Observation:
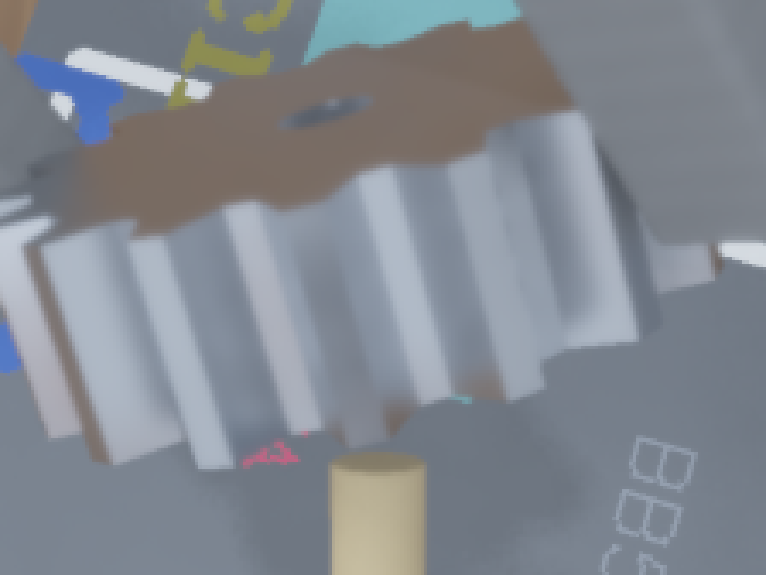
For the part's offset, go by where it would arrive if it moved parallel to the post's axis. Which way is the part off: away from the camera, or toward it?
away
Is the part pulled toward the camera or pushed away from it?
pushed
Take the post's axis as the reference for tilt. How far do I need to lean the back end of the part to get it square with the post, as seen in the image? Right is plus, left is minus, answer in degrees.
14.8°
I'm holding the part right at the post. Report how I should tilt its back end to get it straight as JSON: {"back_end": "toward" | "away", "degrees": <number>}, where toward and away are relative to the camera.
{"back_end": "away", "degrees": 9.4}
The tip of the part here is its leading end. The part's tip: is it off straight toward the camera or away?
Away, by 9.4°.
